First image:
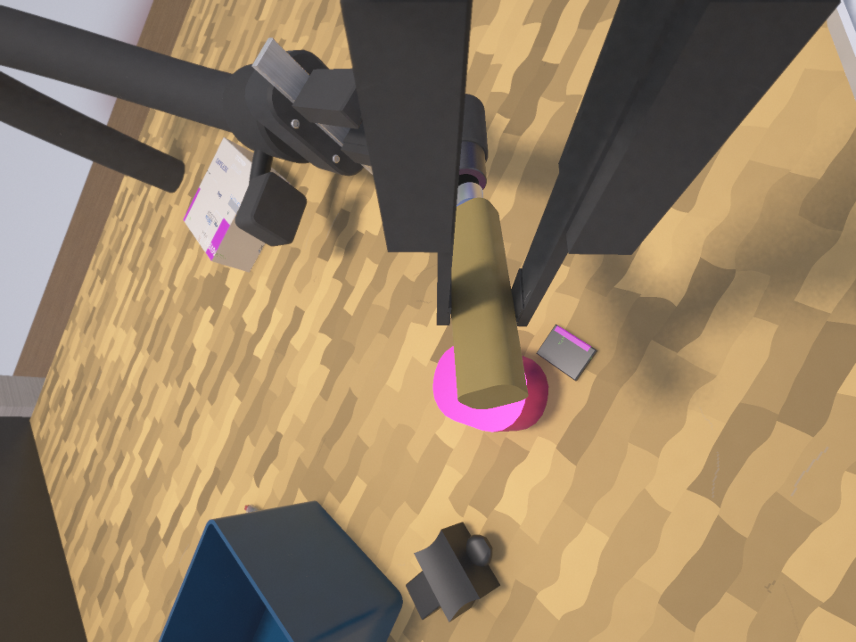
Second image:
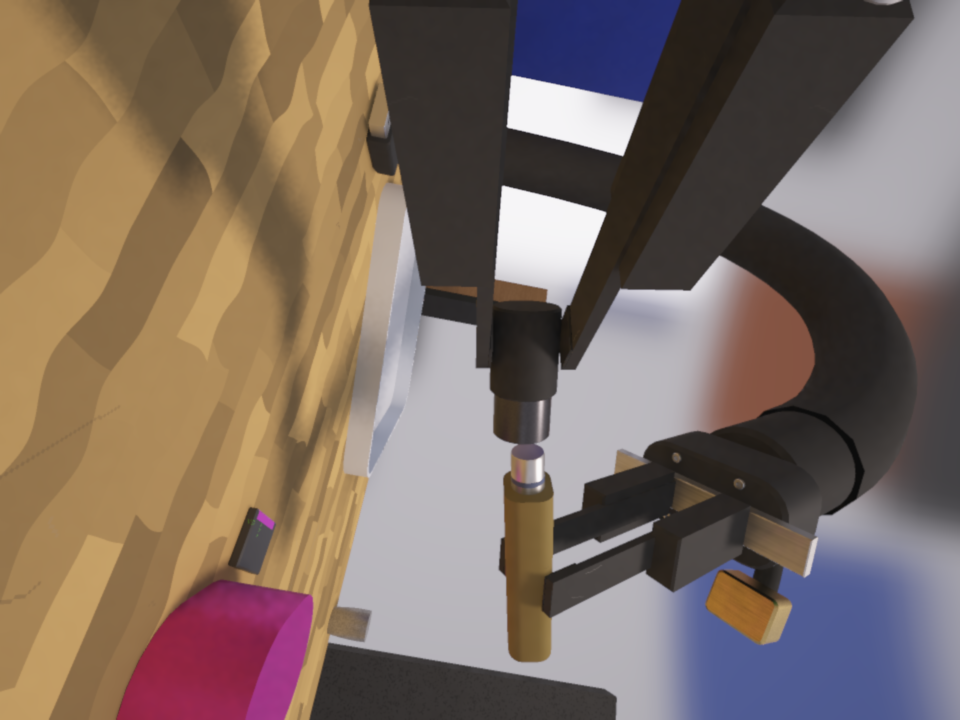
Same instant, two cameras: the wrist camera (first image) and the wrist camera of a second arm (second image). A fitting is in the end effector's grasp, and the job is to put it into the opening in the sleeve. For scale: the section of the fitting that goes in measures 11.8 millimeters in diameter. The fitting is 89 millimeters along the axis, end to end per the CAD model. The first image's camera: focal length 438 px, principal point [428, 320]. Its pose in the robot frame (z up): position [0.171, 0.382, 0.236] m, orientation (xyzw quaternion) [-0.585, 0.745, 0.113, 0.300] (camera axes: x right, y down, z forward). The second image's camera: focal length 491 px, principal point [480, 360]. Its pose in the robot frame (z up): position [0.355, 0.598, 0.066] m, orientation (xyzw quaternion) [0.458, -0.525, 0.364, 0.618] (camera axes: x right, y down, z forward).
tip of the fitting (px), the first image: [468, 192]
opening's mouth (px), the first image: [464, 184]
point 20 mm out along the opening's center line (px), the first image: [466, 222]
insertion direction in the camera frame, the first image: [0.00, -0.91, 0.42]
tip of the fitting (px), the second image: [527, 451]
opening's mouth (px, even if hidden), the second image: [521, 432]
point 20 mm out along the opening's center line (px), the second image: [518, 486]
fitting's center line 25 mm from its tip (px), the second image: [527, 511]
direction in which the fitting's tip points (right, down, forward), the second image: [-0.04, -0.93, -0.35]
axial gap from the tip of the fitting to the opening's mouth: 8.3 mm
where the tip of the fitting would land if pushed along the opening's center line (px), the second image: [528, 429]
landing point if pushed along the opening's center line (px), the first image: [467, 177]
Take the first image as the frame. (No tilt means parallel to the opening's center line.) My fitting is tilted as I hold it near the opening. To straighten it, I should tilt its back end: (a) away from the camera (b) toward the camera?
a
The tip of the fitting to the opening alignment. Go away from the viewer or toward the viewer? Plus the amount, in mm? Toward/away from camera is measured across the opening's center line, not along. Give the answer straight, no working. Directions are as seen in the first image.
4.0 mm away
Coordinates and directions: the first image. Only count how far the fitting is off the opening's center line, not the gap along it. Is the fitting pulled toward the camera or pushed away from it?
pulled
